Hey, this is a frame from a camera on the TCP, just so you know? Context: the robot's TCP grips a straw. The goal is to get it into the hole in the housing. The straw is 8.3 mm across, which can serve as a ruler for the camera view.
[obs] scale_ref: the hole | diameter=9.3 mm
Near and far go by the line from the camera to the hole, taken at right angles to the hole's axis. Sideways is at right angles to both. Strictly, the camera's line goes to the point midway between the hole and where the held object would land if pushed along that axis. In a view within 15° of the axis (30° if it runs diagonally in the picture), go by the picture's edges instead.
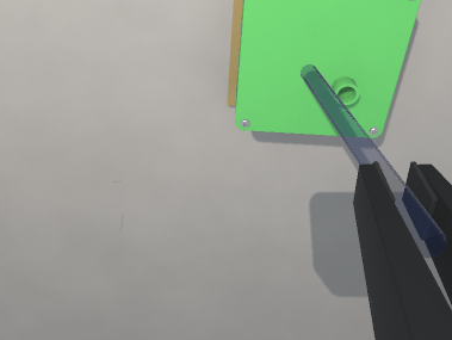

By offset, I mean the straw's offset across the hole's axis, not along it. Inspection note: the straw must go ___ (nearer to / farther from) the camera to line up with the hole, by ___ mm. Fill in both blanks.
Farther from, 20.6 mm
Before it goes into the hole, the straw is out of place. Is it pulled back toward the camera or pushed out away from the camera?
Pulled back
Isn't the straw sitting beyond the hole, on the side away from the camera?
No
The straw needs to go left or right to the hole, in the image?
Right
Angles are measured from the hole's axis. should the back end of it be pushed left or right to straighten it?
left
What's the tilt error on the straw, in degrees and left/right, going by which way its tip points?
9° left
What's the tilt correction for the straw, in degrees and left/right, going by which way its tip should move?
9° right
